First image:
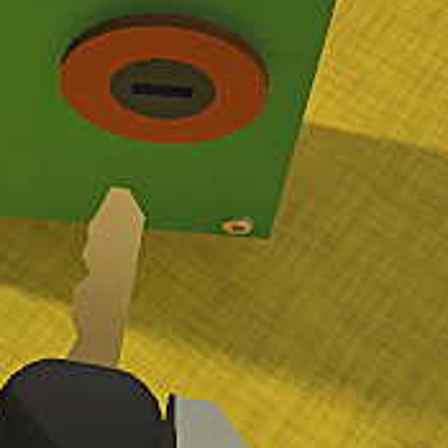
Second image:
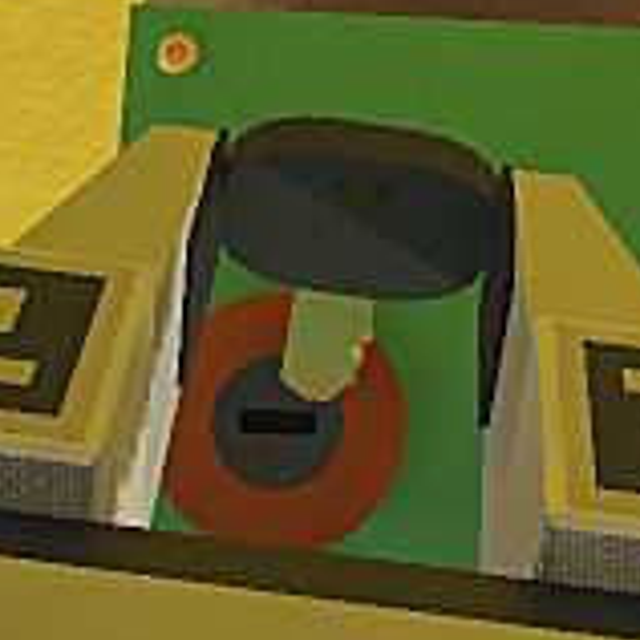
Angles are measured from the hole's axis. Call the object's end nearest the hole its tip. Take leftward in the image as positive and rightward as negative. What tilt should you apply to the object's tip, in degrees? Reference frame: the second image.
-5°
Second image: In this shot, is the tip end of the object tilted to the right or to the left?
It's tilted to the left.
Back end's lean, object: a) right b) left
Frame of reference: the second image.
a
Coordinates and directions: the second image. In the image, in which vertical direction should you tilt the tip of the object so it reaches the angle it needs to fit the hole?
Up
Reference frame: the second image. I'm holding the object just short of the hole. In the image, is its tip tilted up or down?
Down
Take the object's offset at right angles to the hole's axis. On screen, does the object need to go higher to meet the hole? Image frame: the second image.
No
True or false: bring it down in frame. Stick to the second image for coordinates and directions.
True
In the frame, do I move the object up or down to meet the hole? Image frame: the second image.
down
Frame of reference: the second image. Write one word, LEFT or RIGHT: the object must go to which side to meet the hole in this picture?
LEFT
